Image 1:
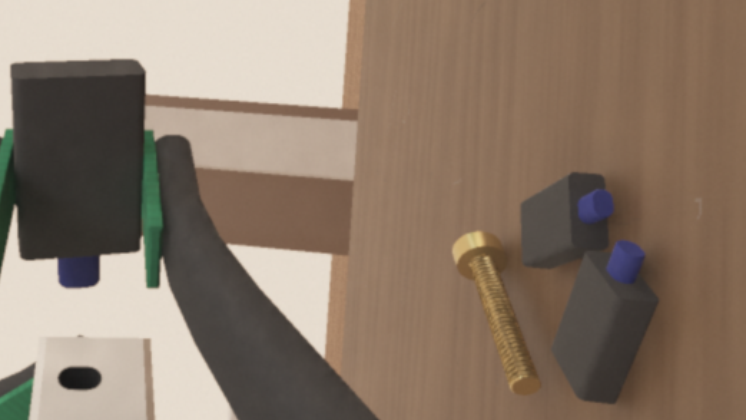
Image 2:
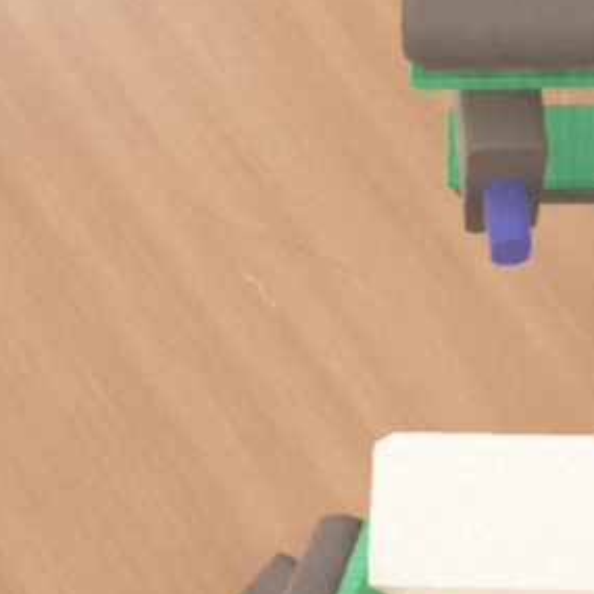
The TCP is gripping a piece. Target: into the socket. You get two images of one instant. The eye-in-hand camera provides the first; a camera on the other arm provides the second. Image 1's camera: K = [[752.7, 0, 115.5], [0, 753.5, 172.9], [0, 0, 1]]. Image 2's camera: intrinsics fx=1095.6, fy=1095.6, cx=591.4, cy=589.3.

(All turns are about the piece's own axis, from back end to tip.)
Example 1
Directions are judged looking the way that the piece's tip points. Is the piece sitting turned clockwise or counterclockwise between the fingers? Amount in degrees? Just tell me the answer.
10° counterclockwise
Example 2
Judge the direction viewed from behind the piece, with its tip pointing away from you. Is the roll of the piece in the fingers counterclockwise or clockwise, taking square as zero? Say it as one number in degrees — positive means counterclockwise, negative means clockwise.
10
